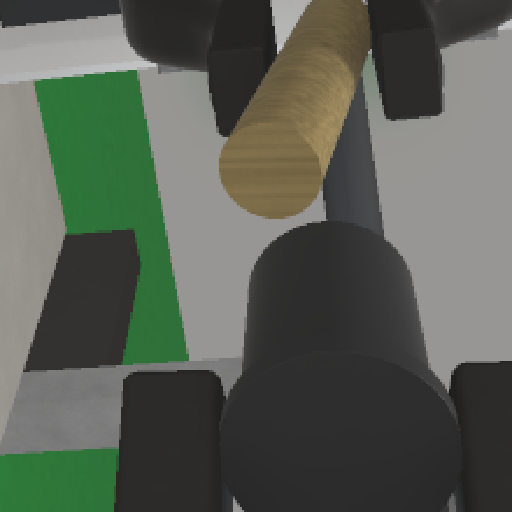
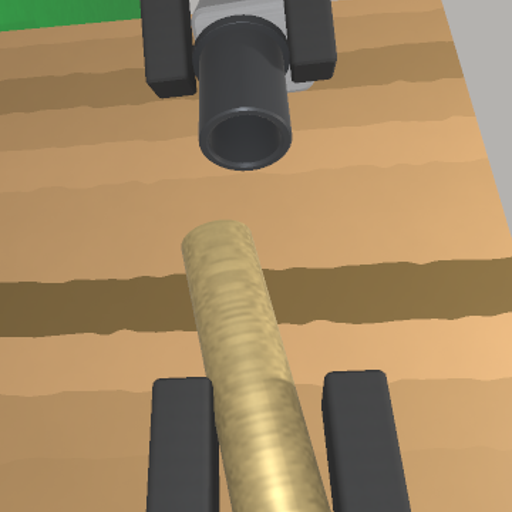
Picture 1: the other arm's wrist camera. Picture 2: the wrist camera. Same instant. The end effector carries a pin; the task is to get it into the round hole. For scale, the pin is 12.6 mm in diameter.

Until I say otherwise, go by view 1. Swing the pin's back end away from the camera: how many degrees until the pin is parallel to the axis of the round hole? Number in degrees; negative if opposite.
1
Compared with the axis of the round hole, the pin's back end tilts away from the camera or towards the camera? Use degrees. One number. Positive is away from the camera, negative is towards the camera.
-1
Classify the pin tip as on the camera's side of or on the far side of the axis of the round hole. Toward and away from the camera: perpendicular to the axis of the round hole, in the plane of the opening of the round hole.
camera's side
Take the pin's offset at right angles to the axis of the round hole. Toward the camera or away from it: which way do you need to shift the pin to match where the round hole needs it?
Away
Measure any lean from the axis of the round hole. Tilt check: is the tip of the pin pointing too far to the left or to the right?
left
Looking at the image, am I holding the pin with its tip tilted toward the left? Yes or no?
Yes
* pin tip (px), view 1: (269, 171)
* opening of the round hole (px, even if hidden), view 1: (330, 292)
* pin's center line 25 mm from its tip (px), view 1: (306, 94)
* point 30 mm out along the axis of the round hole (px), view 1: (323, 168)
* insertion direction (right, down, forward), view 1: [-0.07, 0.33, -0.94]
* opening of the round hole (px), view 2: (245, 142)
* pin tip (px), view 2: (216, 242)
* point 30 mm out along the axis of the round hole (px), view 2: (253, 285)
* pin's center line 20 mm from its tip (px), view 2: (241, 345)
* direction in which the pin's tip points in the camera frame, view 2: [-0.18, -0.75, 0.64]
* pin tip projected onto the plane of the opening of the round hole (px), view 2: (215, 166)
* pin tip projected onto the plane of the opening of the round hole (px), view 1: (265, 245)
